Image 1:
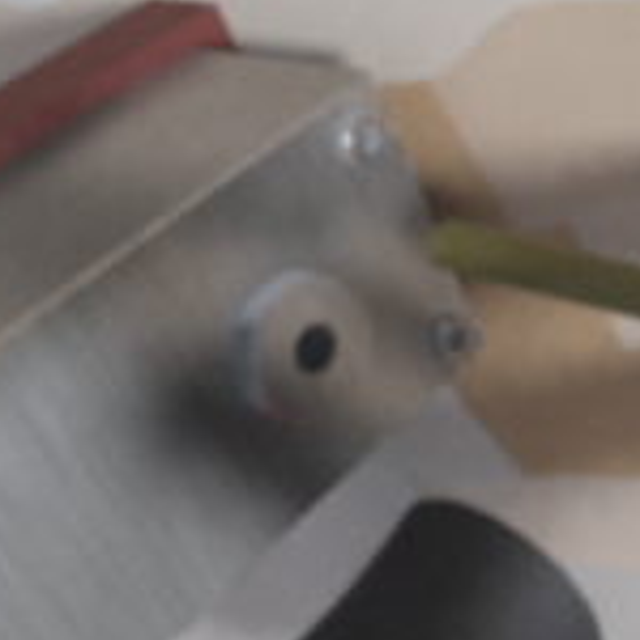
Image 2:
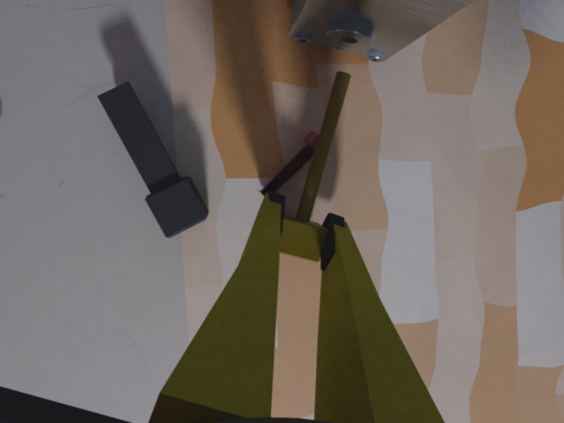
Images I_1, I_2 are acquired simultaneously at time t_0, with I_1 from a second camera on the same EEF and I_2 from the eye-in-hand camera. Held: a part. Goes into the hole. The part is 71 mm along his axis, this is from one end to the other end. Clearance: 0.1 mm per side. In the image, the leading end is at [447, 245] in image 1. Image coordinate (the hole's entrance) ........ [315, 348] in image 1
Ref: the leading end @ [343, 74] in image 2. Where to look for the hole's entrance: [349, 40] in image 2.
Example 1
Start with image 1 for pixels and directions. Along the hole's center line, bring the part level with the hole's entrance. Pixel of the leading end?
[400, 236]

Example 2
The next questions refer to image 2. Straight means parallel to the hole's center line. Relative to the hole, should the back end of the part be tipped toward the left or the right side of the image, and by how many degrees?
Toward the right side, 4 degrees

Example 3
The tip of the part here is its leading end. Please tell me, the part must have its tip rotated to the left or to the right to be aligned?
To the left.

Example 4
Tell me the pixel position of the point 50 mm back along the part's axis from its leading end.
[307, 201]

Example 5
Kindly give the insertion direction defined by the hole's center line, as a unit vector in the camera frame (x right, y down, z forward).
[0.21, -0.97, -0.08]

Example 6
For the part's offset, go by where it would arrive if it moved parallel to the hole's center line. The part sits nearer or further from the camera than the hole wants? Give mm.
Further, 16.3 mm.

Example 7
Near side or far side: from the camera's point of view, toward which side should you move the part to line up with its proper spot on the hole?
Near side

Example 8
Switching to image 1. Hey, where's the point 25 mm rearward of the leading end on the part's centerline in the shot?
[628, 289]

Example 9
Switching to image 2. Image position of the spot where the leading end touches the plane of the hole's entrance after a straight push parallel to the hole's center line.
[348, 54]

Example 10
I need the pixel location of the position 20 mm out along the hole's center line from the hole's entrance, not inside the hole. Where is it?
[336, 98]

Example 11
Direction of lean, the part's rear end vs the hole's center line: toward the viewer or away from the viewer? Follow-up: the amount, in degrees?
Toward, 1 degree

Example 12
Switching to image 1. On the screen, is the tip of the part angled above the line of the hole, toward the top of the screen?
Yes

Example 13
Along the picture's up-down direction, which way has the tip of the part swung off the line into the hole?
Upward
